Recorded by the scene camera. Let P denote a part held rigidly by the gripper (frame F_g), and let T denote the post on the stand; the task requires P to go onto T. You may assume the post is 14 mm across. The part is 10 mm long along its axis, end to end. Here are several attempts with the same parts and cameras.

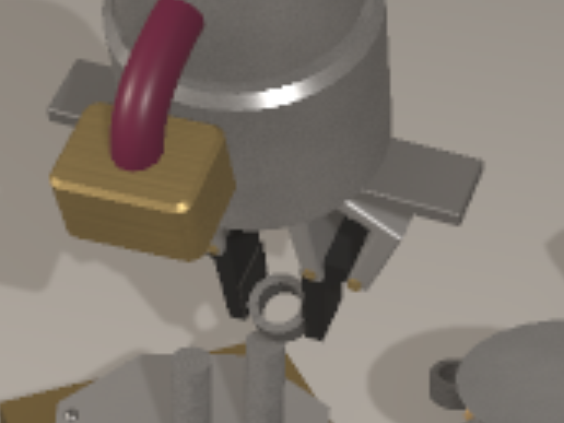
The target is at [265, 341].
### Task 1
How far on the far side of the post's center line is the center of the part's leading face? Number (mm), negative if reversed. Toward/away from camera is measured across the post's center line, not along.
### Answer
-2.0
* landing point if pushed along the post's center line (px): [283, 345]

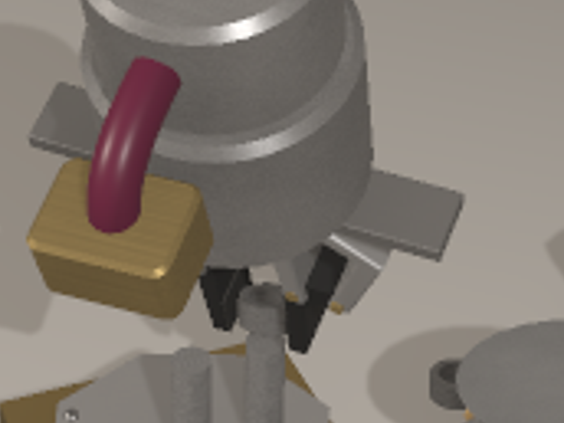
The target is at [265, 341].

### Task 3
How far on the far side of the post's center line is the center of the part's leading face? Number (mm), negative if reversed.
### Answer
-2.9
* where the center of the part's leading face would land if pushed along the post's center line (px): [268, 346]

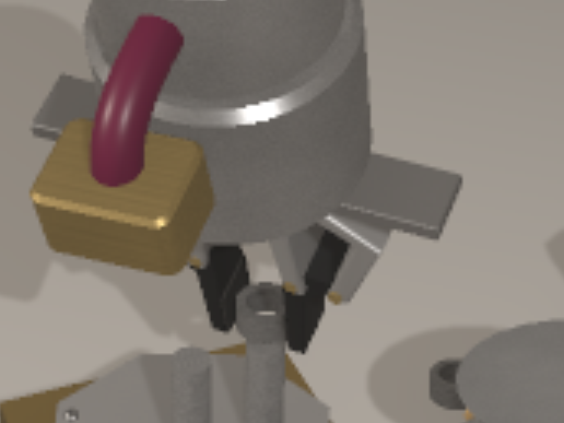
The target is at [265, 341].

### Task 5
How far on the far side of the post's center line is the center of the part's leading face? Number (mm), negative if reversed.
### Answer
0.0
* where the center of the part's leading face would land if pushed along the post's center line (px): [265, 341]

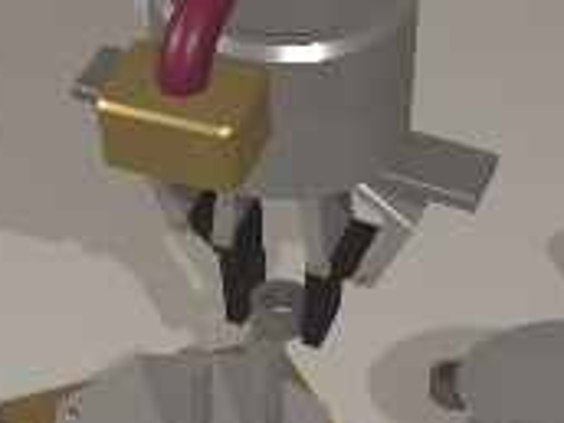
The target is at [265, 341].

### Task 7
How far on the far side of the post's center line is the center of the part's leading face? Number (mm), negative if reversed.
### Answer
1.0
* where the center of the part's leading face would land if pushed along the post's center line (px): [280, 340]

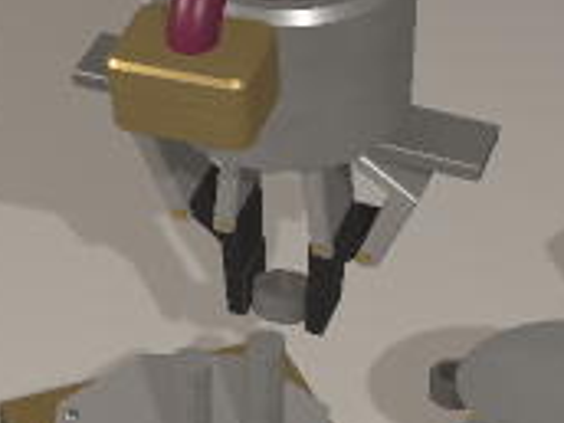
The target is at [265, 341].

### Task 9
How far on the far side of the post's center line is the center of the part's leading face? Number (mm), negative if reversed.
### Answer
2.8
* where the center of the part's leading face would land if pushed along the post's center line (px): [281, 336]

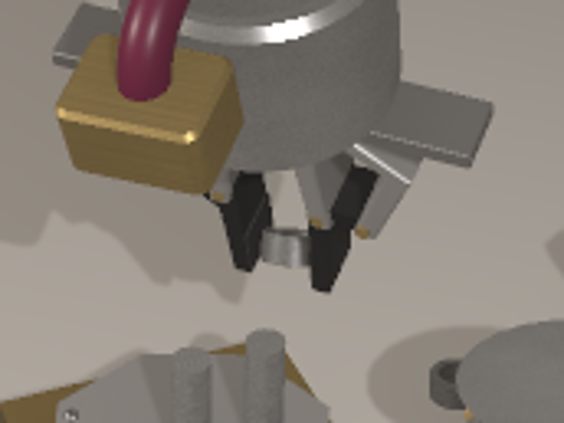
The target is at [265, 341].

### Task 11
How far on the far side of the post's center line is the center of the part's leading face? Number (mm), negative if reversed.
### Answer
0.9
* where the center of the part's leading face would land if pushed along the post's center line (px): [288, 340]

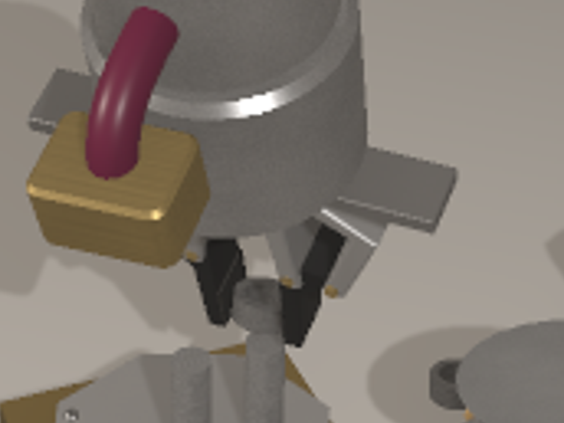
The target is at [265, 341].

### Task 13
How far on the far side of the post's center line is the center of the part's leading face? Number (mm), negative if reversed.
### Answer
1.5
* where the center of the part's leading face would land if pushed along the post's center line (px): [261, 338]

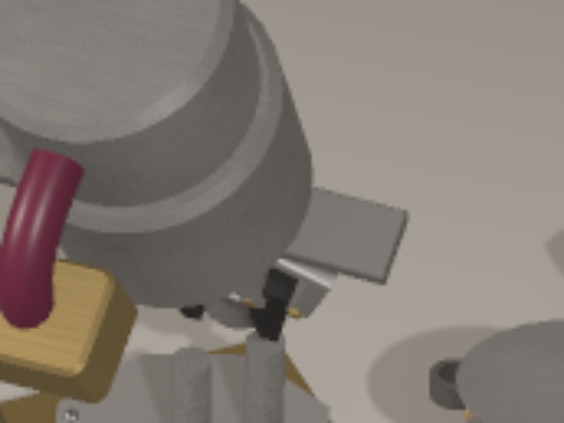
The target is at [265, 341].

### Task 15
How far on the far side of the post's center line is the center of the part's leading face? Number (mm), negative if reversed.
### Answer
-4.0
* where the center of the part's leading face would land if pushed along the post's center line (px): [234, 348]
